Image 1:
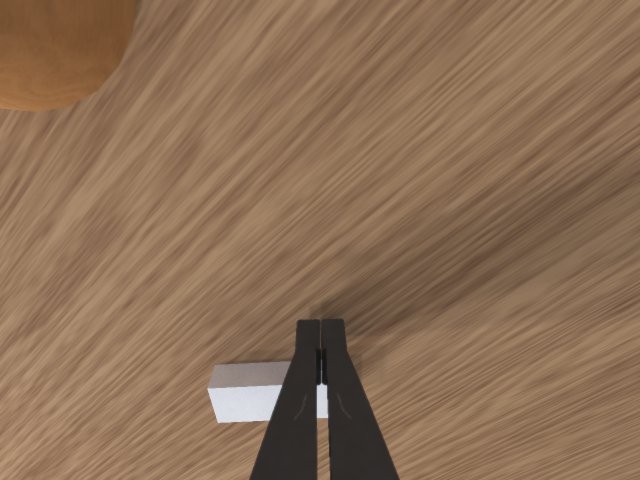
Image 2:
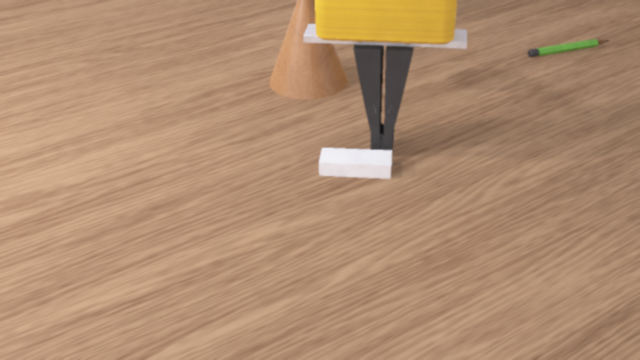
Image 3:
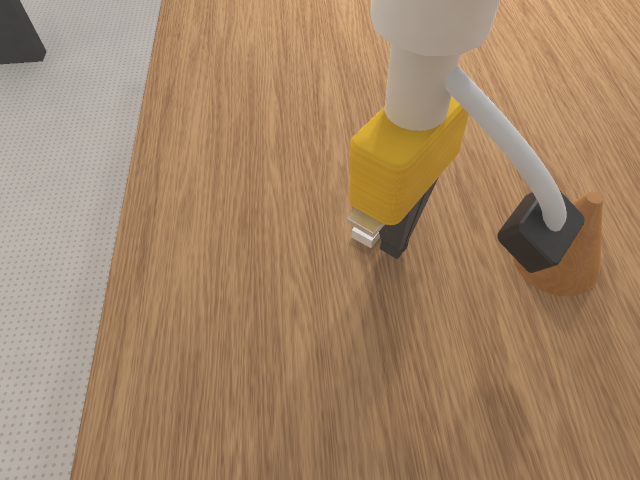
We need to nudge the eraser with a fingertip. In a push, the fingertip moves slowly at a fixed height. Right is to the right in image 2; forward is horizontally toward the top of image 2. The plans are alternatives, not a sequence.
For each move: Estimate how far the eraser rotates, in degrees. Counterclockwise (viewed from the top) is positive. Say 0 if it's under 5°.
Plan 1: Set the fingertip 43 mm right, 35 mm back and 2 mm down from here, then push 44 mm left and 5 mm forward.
0
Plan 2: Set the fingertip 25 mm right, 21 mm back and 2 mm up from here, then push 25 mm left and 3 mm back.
0
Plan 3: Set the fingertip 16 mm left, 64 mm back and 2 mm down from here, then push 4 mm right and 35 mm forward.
29
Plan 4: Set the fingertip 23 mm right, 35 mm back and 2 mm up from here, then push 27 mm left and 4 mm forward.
0
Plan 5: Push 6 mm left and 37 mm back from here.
-46
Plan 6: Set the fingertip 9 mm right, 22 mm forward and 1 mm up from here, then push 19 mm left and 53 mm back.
-36
